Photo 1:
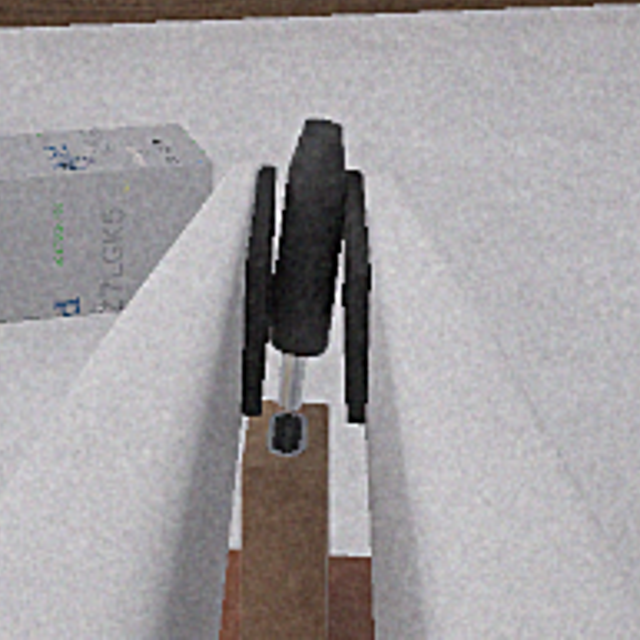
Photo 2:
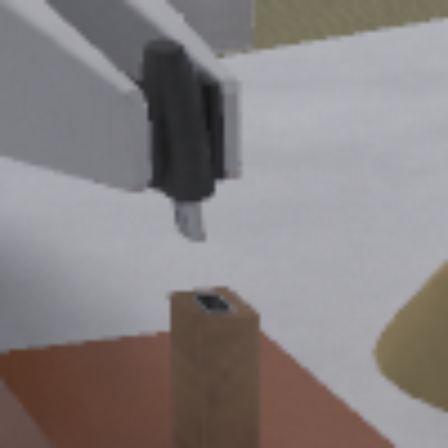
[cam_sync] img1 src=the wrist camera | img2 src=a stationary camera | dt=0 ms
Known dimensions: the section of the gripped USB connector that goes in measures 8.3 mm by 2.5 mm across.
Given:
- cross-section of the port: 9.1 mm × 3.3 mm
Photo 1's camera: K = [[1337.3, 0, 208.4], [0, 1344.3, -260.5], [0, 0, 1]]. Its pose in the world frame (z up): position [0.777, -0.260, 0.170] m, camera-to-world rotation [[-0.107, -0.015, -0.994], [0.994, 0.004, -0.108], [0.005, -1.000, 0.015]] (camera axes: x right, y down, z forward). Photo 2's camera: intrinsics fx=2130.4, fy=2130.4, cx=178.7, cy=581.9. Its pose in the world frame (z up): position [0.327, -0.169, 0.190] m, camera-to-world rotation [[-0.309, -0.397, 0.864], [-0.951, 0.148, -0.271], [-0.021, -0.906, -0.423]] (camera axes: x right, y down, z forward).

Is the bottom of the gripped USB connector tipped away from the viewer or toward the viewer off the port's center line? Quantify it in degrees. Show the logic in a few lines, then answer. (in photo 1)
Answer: If it were straight, the gripped USB connector would be seen about 65° from end-on
It's seen about 65° from end-on
Its tail end leans 65 - 65 = 0°
Final answer: 0°

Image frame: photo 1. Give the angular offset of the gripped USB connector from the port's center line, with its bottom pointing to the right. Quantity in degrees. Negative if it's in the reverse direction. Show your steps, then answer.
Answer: Bottom at (289, 393)
20 mm back along its center line: (313, 212)
If it were straight, that would be at (290, 210)
The difference has a component of 22.7 px to the right
At about 9.08 px/mm, that's 22.7 / 9.08 = 2.5 mm
Its tail end leans asin(2.5 / 20) = 7° that way, so its bottom points to the left
Final answer: -7

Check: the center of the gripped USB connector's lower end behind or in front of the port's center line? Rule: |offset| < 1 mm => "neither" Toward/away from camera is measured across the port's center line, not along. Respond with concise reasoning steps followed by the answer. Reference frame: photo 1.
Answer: Photo 1: bottom at (289, 393), port at (287, 433)
Photo 2: bottom at (191, 235), port at (213, 303)
Let g be the gap along the axis, d the offset away from photo 1's camera, and s the offset to the right in photo 1
s ≈ 0.3 mm
In photo 1 it looks 3.9 mm out along the axis: 0.9 g + 0.44 d = 3.9
In photo 2 it looks 10.4 mm out along the axis: 0.95 g - 0.28 d - 0.11 s = 10.4
Solving: g = 8.5 mm, d = -8.5 mm
Final answer: in front
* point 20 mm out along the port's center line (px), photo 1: (288, 259)
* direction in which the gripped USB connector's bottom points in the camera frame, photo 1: [-0.13, 0.99, -0.01]
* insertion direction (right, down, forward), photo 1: [-0.01, 1.00, -0.01]
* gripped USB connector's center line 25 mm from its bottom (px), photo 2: (168, 73)
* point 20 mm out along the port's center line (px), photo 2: (211, 172)
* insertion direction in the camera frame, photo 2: [0.02, 0.91, 0.42]
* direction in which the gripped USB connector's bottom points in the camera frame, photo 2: [0.14, 0.88, 0.46]
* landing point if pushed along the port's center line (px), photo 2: (192, 288)
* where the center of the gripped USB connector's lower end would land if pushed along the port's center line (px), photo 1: (289, 471)

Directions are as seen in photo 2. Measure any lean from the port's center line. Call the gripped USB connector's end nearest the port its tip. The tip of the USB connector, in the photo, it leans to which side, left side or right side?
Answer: right

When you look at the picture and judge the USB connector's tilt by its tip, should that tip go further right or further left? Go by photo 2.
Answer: The tip should go further left.
